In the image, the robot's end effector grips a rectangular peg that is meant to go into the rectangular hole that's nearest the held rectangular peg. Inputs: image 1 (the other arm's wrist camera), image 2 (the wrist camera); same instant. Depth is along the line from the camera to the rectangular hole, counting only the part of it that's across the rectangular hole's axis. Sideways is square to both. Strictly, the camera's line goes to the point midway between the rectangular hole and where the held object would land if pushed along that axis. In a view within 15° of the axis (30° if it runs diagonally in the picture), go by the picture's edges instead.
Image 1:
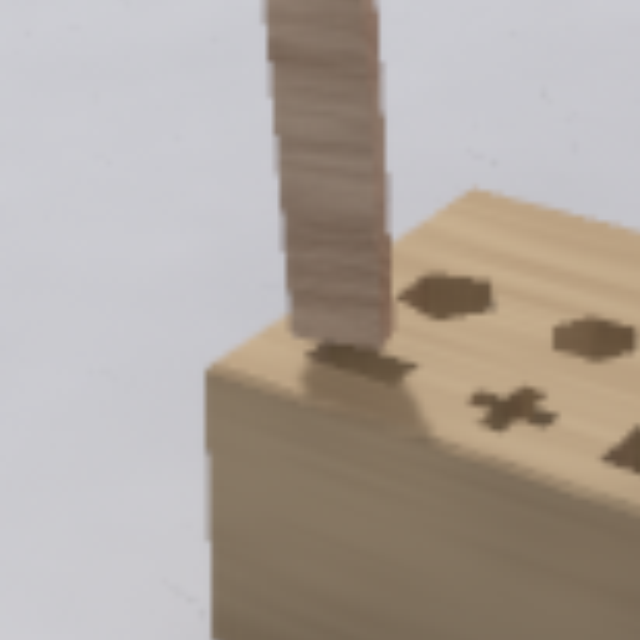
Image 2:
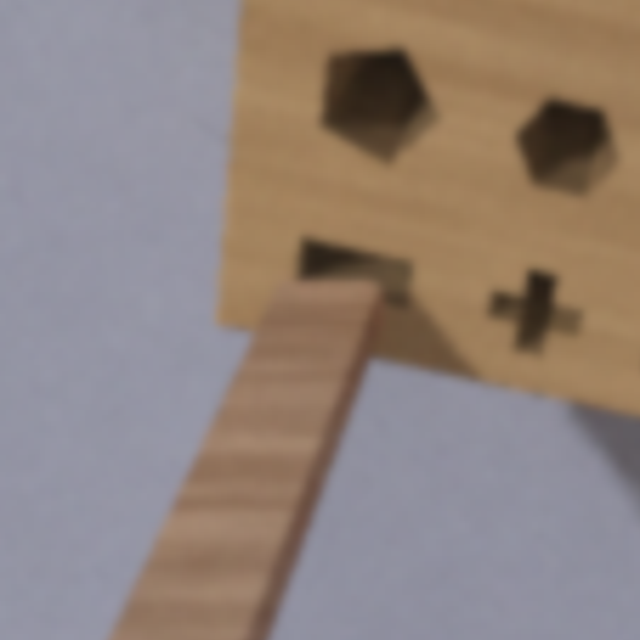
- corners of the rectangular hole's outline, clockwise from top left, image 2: [300, 236], [414, 262], [407, 308], [295, 283]
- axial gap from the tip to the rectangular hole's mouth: 3.7 mm
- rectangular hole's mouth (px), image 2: [354, 273]
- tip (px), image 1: [342, 336]

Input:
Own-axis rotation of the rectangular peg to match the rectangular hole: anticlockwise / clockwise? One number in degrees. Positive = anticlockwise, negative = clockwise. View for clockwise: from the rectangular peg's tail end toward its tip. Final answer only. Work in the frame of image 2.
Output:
-13

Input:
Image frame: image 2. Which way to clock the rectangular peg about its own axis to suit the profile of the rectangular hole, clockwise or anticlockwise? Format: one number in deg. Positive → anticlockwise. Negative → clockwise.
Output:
-13
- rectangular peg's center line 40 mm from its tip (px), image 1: [322, 35]
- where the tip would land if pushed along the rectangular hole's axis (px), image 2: [340, 283]

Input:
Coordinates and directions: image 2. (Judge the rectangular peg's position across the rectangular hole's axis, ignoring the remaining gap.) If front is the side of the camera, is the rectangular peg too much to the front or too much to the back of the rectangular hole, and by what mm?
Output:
Too much to the back, 2.1 mm.

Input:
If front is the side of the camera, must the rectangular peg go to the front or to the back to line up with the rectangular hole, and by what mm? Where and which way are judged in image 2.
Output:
To the front, 2.1 mm.
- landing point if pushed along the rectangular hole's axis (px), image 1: [342, 363]
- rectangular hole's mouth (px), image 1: [360, 360]
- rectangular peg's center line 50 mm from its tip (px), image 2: [219, 570]
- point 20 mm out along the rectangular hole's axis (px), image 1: [360, 211]
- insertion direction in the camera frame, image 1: [0.07, 0.90, 0.44]
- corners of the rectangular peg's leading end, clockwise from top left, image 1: [306, 322], [389, 335], [379, 351], [296, 338]

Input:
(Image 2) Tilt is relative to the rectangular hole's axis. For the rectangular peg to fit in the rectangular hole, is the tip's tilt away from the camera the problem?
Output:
No

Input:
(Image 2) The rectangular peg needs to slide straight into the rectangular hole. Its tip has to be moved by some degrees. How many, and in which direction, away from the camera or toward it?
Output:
5 degrees, away from the camera.
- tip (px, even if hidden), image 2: [334, 296]
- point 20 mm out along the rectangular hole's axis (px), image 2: [317, 349]
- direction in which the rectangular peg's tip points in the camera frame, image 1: [0.13, 0.85, 0.50]
